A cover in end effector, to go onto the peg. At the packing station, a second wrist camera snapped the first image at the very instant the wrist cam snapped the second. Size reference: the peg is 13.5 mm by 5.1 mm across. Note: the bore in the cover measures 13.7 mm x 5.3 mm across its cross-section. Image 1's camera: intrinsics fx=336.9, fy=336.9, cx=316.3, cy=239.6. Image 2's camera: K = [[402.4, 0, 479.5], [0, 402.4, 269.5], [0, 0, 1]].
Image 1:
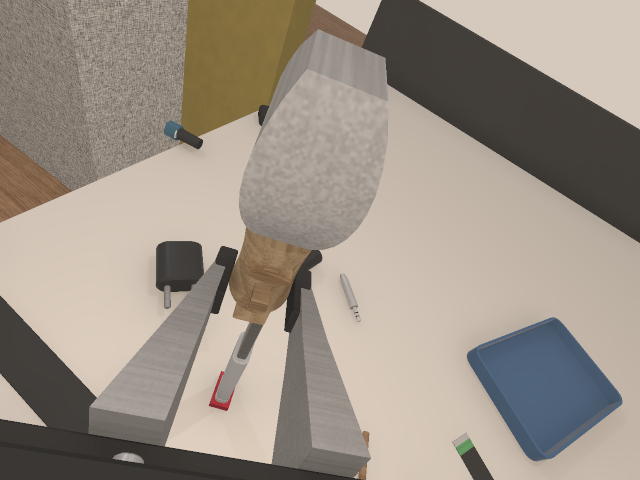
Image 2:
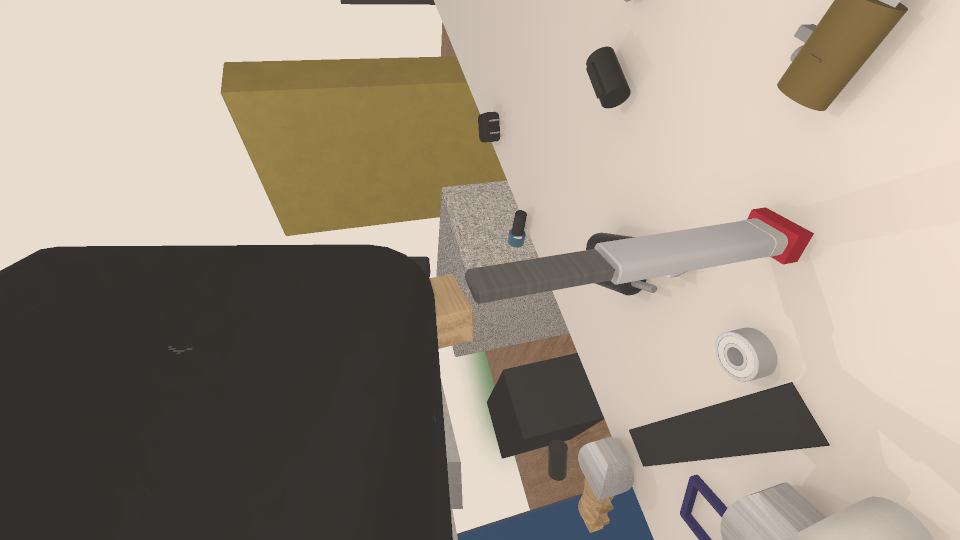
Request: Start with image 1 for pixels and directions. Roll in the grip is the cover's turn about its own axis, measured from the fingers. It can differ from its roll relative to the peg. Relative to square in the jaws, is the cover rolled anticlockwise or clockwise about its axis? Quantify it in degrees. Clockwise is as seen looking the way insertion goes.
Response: 0.0°
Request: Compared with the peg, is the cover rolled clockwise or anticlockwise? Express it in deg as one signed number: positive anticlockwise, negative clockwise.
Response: +4.1
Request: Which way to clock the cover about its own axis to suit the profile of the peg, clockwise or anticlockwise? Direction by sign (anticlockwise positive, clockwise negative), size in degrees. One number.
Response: -4.1
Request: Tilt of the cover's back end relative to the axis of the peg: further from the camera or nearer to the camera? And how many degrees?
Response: Nearer, 2.6°
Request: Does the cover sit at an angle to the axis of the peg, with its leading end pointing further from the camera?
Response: Yes
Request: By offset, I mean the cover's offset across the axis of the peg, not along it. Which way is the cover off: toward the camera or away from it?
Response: Toward the camera, 3 mm.
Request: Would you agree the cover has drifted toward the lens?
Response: Yes
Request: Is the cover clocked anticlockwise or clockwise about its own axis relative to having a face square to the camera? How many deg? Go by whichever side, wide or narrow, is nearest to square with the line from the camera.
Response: Anticlockwise, 7.2°
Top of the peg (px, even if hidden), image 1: [266, 300]
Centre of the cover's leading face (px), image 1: [254, 298]
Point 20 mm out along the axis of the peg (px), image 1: [279, 274]
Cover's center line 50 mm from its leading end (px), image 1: [286, 218]
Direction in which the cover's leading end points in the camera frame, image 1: [-0.33, 0.59, 0.74]
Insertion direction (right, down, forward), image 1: [-0.34, 0.62, 0.71]
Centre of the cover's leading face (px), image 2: [462, 305]
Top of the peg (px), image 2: [469, 286]
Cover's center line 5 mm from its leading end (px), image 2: [447, 309]
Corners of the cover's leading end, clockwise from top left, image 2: [452, 272], [472, 309], [473, 341], [454, 302]
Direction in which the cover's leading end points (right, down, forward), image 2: [0.94, -0.18, 0.27]
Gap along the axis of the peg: 3 mm
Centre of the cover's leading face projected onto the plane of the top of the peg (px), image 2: [471, 304]
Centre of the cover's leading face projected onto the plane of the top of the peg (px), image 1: [252, 301]
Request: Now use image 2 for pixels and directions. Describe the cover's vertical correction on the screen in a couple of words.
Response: Move it up
